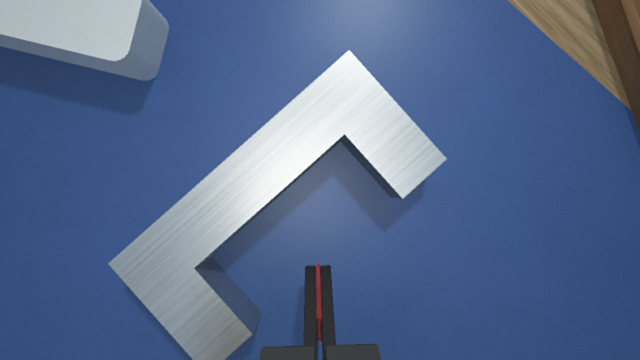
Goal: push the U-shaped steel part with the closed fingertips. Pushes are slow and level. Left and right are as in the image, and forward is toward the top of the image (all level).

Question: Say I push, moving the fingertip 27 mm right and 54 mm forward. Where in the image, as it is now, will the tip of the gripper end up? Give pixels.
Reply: (391, 130)

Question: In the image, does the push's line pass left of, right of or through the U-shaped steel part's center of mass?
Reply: Right of it

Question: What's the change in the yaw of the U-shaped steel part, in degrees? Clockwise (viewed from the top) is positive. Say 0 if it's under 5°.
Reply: -12
